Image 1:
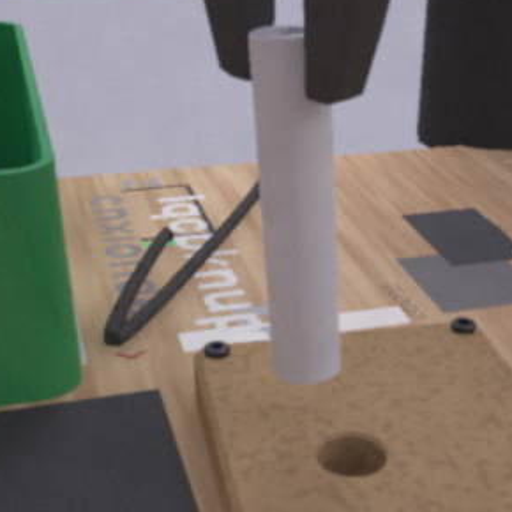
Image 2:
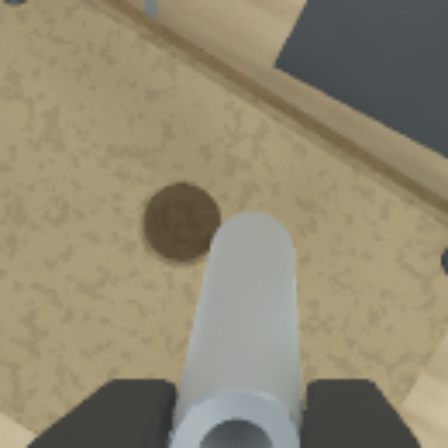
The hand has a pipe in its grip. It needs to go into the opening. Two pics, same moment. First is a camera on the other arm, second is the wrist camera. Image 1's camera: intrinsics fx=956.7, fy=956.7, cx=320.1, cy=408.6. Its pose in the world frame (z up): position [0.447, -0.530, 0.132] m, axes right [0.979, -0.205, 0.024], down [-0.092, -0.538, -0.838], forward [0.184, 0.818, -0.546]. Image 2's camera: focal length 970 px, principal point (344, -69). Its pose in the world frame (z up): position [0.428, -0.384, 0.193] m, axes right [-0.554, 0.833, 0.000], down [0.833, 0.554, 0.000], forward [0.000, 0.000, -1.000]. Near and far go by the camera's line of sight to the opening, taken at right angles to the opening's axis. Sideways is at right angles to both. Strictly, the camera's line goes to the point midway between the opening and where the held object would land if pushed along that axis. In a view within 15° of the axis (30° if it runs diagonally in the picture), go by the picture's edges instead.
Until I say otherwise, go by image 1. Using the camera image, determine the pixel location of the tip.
(306, 367)
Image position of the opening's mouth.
(351, 453)
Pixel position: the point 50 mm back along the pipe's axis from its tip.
(293, 114)
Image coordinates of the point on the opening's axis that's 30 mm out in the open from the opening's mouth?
(358, 319)
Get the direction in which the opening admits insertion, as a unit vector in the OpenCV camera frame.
[-0.02, 0.84, 0.55]
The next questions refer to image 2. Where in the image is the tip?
(252, 253)
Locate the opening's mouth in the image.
(181, 223)
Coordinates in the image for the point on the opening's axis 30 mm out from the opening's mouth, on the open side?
(146, 285)
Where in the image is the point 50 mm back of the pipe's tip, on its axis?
(240, 393)
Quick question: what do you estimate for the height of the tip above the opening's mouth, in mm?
13.7 mm
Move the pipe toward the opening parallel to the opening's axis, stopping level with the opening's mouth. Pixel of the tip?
(259, 227)
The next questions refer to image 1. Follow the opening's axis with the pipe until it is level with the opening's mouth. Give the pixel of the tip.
(305, 423)
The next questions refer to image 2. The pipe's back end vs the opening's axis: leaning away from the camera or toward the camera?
Toward
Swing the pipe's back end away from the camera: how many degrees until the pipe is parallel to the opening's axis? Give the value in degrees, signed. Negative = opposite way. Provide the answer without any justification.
2
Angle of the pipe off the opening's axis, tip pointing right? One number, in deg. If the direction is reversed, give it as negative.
-3
